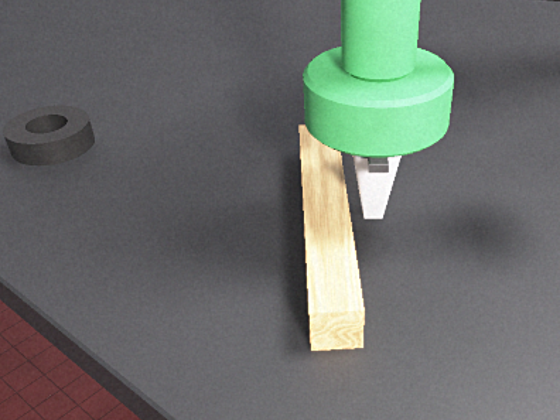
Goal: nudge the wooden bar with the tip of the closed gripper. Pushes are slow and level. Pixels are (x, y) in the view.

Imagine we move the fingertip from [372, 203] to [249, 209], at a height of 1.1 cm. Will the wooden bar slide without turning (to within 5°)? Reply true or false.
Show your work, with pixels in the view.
In the view, it goes mostly left.
The center of mass is at [325, 218]. Projected to the push's height, it's at [326, 222].
The push's line passes above the center of mass.
Pushing left, above the center of mass, turns it counterclockwise.
Answer: false
